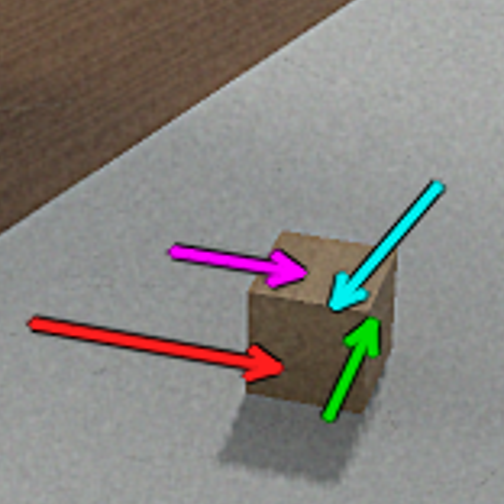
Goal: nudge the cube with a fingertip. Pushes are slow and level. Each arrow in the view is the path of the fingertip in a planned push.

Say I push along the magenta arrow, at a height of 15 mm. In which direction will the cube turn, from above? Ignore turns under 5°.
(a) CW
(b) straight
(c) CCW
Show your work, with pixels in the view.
The push goes from (174, 251) to (299, 272).
In the view, it goes mostly right.
The center of mass is at (321, 321). Projected to the push's height, it's at (322, 308).
The push's line passes above the center of mass.
Pushing right, above the center of mass, turns it clockwise.
Answer: a
